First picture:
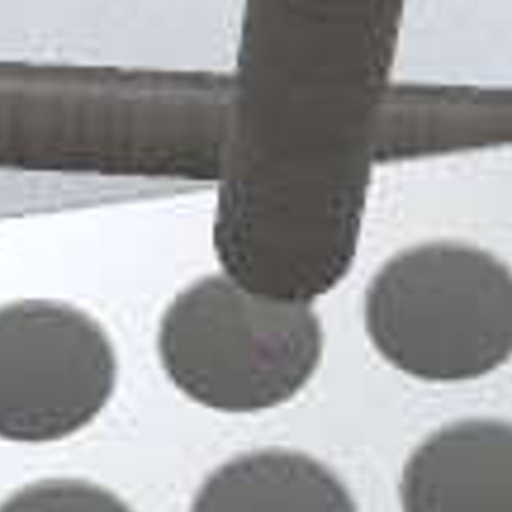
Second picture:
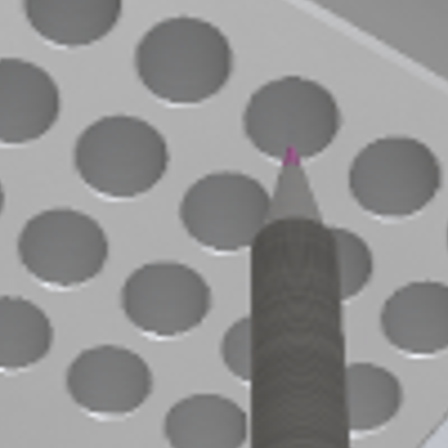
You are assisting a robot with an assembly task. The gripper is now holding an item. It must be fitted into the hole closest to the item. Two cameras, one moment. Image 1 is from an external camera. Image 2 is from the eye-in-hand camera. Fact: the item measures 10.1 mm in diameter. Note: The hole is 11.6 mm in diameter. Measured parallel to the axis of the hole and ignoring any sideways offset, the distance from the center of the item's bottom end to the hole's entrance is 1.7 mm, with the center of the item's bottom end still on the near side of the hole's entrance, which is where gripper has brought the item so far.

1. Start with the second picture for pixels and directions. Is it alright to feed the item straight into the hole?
Not yet. Swing the item's tail end 9° toward the camera, pivoting on its leading end. Move the item 3 mm toward the camera. Then slide it straight in.
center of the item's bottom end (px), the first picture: (265, 354)
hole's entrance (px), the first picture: (240, 340)
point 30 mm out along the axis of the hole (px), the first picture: (228, 114)
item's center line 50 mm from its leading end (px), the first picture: (317, 42)
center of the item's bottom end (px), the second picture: (291, 149)
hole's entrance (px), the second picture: (291, 121)
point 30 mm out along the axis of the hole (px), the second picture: (301, 241)
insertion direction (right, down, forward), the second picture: [0.00, -0.68, 0.73]
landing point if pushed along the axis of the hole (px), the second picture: (290, 143)
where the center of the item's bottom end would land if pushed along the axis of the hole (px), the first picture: (265, 367)
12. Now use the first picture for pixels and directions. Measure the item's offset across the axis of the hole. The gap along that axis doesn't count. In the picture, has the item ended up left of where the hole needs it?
No
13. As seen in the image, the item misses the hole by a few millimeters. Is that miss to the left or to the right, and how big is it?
To the right, 2 mm
